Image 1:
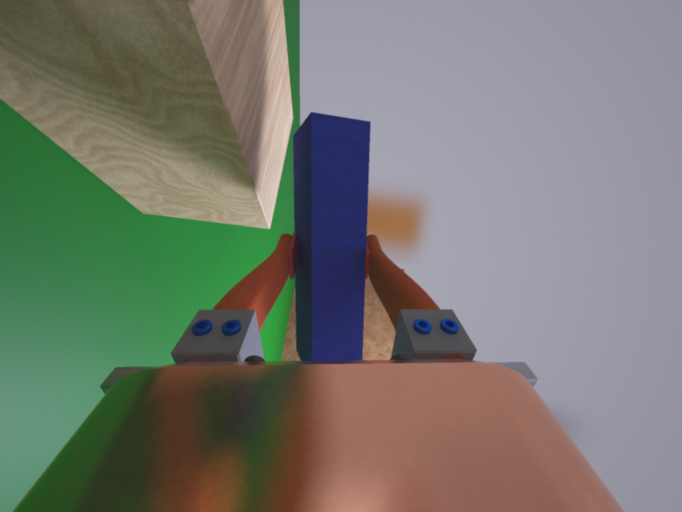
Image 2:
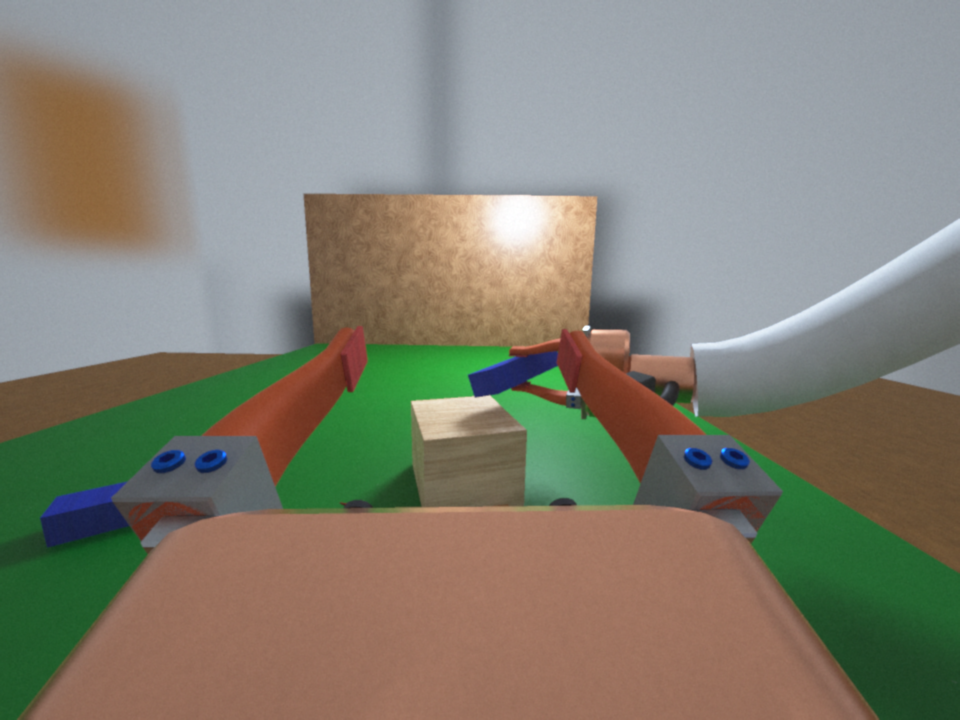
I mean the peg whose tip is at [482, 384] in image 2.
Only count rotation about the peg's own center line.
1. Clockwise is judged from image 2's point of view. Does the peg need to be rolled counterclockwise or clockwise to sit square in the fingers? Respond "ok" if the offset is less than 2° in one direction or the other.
clockwise
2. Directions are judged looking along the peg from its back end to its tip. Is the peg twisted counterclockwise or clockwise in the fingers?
clockwise
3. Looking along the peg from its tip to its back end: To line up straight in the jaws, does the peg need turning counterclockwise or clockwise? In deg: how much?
clockwise, 19.1°
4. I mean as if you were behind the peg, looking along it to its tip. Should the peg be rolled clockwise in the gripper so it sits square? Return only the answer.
no
